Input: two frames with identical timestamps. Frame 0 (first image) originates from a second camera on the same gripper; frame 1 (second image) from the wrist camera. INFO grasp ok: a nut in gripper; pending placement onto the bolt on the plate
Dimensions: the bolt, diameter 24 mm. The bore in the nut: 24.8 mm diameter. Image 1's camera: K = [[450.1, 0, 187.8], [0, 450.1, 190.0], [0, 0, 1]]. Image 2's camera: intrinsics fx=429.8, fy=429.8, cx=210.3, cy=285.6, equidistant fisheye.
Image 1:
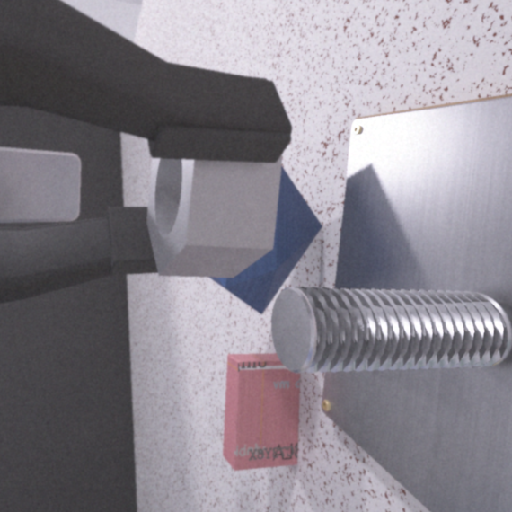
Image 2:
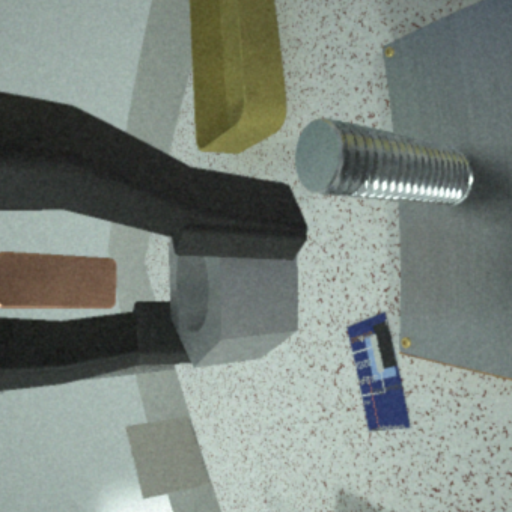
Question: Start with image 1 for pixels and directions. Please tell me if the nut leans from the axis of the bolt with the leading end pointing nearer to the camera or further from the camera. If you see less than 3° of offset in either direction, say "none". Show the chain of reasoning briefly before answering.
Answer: If it were straight, the nut would be seen about 66° from end-on
It's seen about 65° from end-on
Its rear end leans 66 - 65 = 1° nearer to the camera, so its leading end points further from the camera
Final answer: none
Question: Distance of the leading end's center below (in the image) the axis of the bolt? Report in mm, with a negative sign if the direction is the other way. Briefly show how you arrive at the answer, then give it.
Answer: Leading end at (242, 193), bolt at (289, 328)
Gap along the axis ≈ 19.4 mm
Pushed straight on, it lands at (307, 199)
Its miss has a component of 129.6 px toward the top of the picture
Scale that way ≈ 3.66 px/mm
Offset = 129.6 / 3.66 = 35.4 mm
Final answer: -35.4
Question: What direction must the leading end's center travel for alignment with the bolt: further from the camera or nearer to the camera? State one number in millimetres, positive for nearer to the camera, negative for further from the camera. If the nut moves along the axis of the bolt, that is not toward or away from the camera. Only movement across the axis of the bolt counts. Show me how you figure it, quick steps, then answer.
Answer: Image 1: leading end at (242, 193), bolt at (289, 328)
Image 2: leading end at (260, 280), bolt at (315, 155)
Let g be the gap along the axis, d the offset away from image 1's camera, and s the offset downward in image 1
s ≈ -35.4 mm
In image 1 it looks 9.8 mm out along the axis: 0.87 g + 0.49 d + 0.07 s = 9.8
In image 2 it looks 10.9 mm out along the axis: 0.8 g - 0.53 d + 0.27 s = 10.9
Solving: g = 19.4 mm, d = -9.3 mm
Final answer: -9.3
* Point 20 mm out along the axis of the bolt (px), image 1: (222, 328)
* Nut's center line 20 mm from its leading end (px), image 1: (168, 187)
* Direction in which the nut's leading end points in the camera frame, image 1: [0.95, 0.08, 0.30]
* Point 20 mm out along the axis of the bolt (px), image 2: (257, 149)
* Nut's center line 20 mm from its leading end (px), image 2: (192, 284)
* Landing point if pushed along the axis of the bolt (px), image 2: (315, 277)
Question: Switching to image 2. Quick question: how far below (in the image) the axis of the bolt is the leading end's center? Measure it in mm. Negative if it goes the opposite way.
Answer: 36.5
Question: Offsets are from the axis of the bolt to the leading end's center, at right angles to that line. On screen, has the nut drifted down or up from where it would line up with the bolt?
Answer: Down
